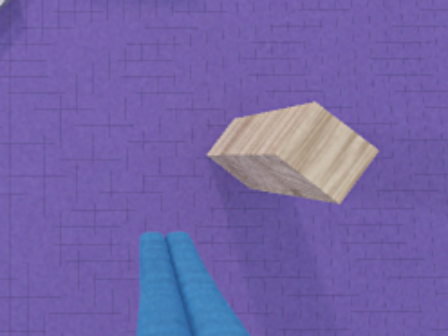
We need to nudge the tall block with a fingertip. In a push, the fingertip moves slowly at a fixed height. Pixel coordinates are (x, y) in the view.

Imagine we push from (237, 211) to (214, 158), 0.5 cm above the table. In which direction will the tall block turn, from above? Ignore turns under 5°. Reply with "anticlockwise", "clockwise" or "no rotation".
clockwise
